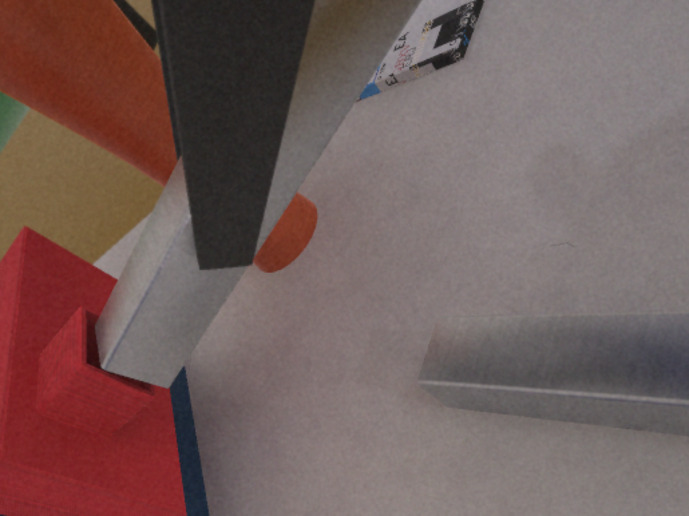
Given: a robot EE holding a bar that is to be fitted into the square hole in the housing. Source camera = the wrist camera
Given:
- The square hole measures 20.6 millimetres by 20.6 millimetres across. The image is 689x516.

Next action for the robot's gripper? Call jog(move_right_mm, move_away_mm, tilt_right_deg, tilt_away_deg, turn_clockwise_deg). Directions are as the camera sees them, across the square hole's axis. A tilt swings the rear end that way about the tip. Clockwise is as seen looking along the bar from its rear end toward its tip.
jog(-3.6, 2.5, 13, -2, 0)
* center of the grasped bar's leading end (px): (132, 356)
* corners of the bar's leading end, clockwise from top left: (94, 323), (158, 345), (170, 389), (101, 369)
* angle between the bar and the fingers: 34°
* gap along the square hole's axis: 3.6 mm
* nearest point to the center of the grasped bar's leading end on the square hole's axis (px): (126, 343)
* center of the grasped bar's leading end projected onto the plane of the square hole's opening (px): (124, 363)
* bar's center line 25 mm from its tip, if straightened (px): (191, 296)
